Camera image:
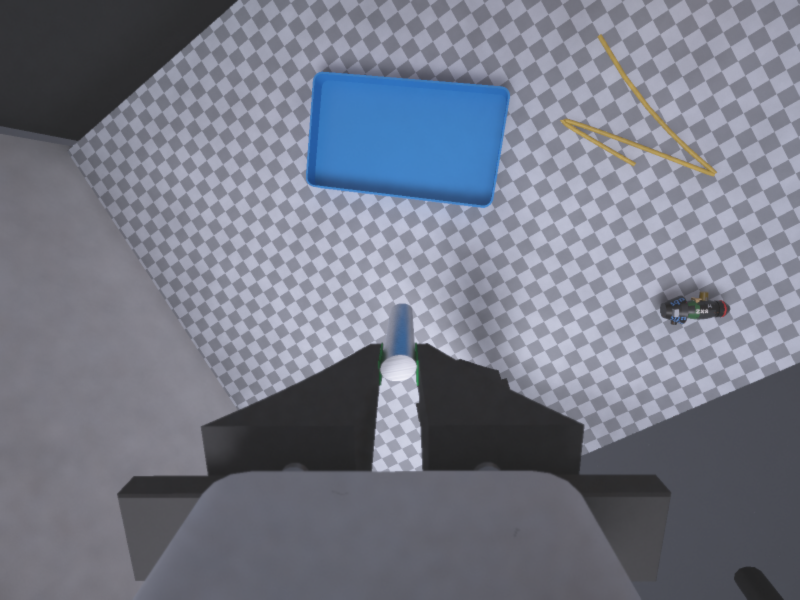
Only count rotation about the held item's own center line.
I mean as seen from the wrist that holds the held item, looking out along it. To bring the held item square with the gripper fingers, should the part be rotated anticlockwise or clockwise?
clockwise
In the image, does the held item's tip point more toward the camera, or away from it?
away
